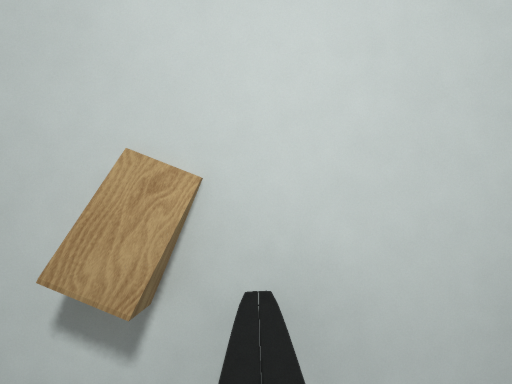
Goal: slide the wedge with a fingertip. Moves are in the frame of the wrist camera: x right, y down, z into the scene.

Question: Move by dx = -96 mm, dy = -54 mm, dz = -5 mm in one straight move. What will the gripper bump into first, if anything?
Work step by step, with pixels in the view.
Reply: Path of the gripper's tip: (258, 294) to (38, 174)
Height above the table: 9 mm to 19 mm
After 40 mm, a finger hits the wedge at (162, 253).
Answer: The wedge

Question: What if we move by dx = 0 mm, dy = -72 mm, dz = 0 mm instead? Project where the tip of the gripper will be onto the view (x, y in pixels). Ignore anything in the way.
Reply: (258, 135)
